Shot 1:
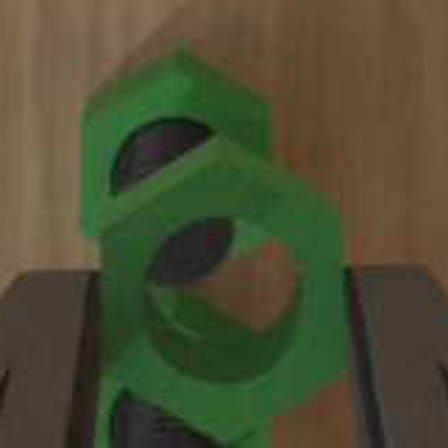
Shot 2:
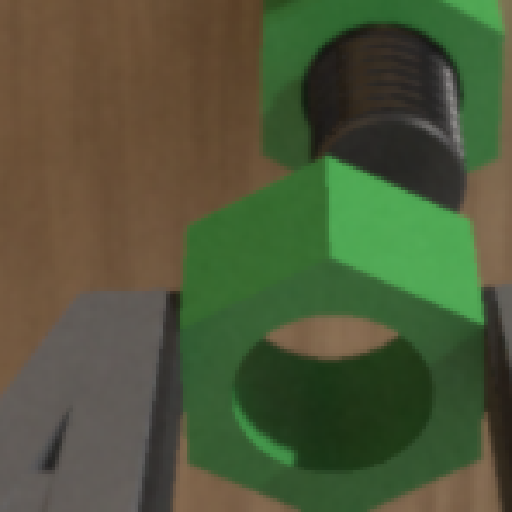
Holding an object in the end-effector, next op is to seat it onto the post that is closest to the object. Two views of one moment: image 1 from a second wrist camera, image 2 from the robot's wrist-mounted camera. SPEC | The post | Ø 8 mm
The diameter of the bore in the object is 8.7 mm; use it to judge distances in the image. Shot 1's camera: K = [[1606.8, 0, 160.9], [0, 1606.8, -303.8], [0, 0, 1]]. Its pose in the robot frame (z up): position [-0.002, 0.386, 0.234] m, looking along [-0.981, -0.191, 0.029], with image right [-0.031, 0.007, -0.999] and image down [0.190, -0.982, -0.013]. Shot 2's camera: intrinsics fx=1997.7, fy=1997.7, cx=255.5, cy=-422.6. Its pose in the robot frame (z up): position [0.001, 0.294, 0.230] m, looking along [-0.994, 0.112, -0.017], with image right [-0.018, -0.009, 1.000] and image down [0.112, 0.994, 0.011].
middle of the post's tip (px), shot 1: [171, 228]
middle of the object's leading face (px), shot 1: [221, 265]
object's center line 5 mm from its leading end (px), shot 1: [221, 290]
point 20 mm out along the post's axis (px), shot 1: [161, 377]
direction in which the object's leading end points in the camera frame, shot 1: [0.03, 0.08, 1.00]
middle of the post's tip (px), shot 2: [389, 186]
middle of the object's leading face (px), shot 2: [329, 284]
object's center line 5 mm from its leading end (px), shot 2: [332, 364]
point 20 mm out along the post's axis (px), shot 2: [412, 468]
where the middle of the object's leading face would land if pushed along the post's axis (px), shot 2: [327, 195]
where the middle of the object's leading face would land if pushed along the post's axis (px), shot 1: [220, 219]
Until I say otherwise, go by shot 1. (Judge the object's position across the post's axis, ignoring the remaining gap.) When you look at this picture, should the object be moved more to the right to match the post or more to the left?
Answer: left
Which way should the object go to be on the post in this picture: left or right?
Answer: left
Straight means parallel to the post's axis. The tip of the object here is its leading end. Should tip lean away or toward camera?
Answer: toward
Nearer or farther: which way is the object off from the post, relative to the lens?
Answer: Nearer
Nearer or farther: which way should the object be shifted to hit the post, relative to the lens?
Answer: Farther
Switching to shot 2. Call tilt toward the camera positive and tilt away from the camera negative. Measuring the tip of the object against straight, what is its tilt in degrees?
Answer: +7°
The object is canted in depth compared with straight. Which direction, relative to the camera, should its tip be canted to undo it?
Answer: Away from the camera
